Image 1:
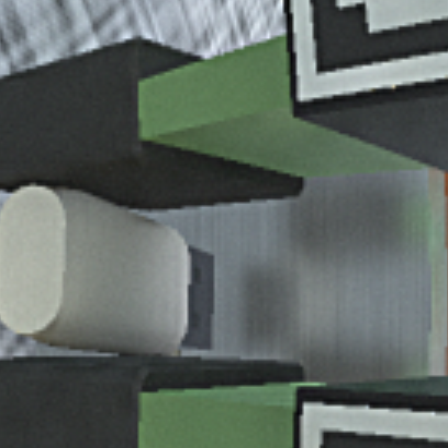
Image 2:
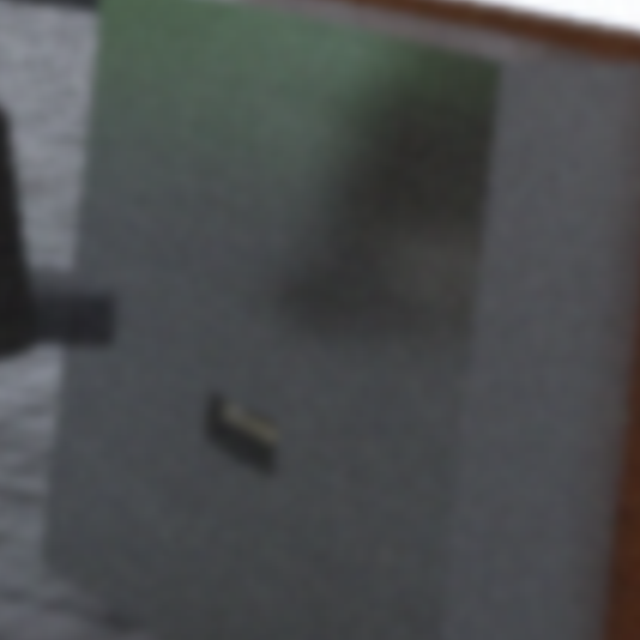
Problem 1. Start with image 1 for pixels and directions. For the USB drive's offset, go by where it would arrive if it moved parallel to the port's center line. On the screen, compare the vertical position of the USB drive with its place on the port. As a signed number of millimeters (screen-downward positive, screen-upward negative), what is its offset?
-9 mm
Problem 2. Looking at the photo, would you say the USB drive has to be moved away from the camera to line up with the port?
Yes
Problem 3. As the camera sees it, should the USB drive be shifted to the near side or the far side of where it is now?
the far side
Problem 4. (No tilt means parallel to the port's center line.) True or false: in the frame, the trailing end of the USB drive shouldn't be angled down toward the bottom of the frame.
False
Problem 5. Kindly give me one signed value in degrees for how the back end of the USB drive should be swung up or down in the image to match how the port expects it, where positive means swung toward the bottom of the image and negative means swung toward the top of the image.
+4.2°
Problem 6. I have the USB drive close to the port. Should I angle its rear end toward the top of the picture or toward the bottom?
Bottom
